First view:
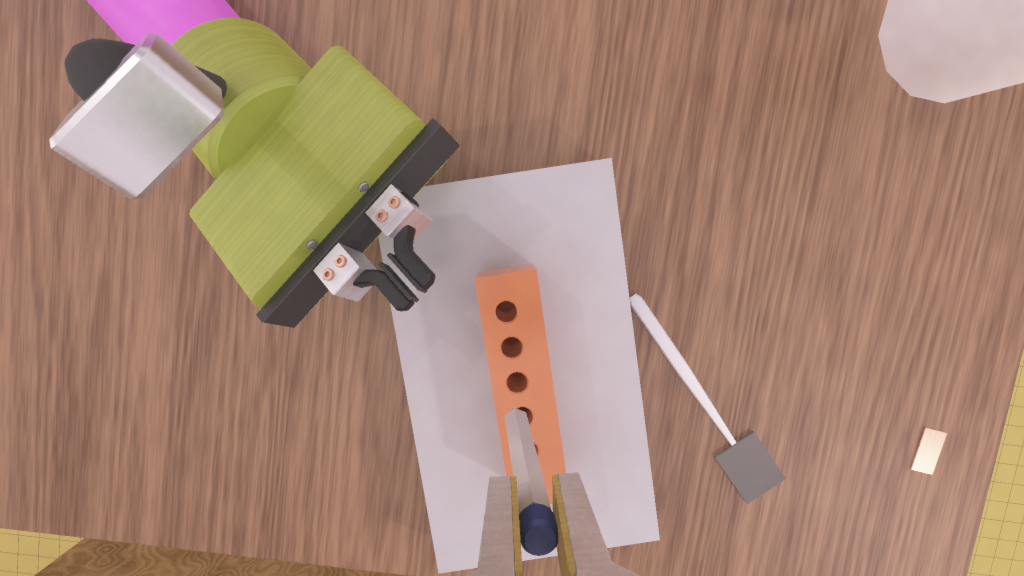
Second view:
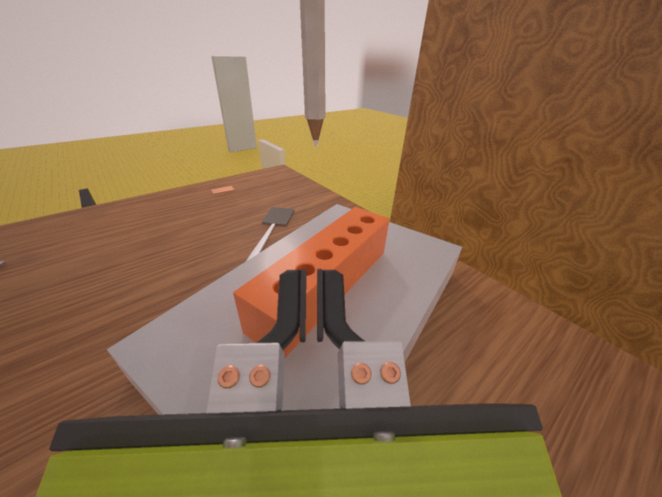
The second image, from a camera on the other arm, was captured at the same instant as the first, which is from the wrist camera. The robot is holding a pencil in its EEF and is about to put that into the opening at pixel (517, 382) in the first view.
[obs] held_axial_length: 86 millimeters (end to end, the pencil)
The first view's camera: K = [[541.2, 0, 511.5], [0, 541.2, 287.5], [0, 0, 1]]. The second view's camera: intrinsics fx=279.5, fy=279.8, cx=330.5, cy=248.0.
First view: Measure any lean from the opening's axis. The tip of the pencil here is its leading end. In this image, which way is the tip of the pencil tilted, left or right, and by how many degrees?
Left, 3 degrees

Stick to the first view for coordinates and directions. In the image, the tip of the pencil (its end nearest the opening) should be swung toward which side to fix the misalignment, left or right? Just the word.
right

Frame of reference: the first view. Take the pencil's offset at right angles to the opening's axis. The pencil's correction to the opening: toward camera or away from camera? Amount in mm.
Away from camera, 10.6 mm.
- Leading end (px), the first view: [513, 408]
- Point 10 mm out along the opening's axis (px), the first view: [517, 388]
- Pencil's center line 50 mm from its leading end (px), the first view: [525, 467]
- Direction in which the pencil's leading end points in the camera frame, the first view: [-0.07, -0.13, 0.99]
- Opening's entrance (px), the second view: [324, 253]
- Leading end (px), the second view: [315, 146]
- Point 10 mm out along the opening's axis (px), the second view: [324, 240]
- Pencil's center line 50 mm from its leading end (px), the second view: [312, 4]
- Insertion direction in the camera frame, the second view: [-0.03, 0.81, 0.58]
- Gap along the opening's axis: 69.0 mm
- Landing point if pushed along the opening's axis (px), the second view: [316, 263]
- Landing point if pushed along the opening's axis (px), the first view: [511, 363]

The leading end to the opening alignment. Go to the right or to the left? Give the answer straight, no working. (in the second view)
Right

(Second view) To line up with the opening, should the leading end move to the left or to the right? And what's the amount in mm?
Right, 5.2 mm
